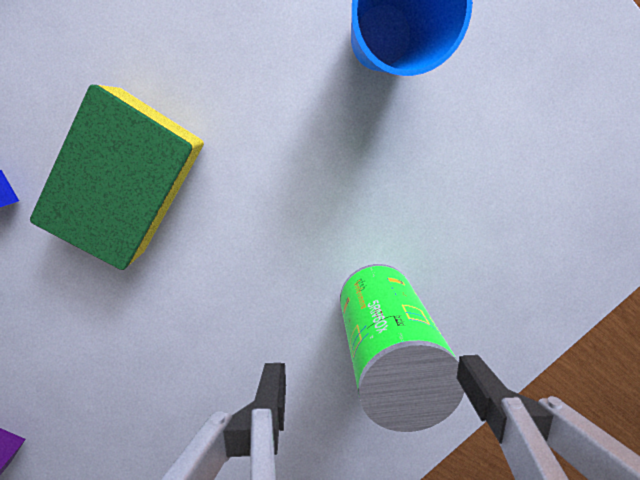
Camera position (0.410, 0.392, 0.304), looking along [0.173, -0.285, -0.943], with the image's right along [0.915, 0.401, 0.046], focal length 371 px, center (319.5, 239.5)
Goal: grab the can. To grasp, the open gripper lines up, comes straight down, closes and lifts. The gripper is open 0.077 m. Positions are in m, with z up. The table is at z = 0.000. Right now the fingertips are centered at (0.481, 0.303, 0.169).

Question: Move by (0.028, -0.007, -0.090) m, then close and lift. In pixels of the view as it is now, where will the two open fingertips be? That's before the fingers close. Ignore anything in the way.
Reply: (325, 306) and (435, 302)

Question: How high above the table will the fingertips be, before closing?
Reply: 0.079 m

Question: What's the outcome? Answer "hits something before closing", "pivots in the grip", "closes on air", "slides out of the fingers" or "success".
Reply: slides out of the fingers

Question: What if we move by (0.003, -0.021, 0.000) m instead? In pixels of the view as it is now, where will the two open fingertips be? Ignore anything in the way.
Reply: (274, 410) and (439, 403)

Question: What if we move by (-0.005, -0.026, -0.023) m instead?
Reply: (260, 380) and (407, 374)

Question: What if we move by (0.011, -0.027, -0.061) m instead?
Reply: (290, 347) and (413, 342)

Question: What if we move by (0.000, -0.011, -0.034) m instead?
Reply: (280, 347) and (422, 342)
